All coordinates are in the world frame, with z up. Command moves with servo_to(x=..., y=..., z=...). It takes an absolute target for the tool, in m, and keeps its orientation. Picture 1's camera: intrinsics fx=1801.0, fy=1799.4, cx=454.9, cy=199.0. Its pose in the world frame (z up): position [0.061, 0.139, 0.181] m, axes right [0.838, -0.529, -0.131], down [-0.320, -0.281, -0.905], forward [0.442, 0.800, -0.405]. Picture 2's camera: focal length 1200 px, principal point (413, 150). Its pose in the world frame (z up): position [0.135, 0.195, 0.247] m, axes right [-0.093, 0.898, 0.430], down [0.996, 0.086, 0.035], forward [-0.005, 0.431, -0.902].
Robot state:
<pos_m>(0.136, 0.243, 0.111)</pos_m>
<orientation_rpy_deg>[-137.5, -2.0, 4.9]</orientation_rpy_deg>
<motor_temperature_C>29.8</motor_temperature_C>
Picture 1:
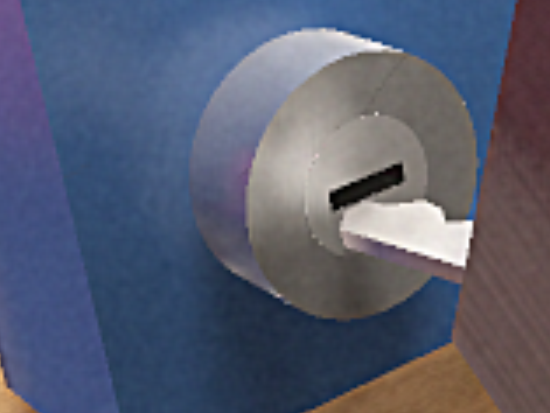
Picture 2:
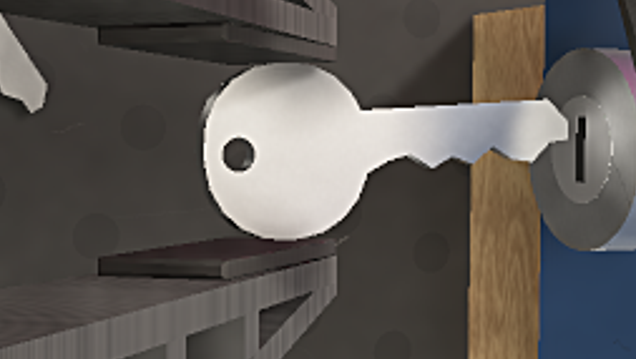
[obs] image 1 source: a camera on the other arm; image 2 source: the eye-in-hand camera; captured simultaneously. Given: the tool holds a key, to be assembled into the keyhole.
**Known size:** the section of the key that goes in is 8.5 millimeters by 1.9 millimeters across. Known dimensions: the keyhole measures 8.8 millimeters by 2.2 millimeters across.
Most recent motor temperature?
29.8 C
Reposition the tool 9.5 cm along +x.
servo_to(x=0.231, y=0.243, z=0.111)
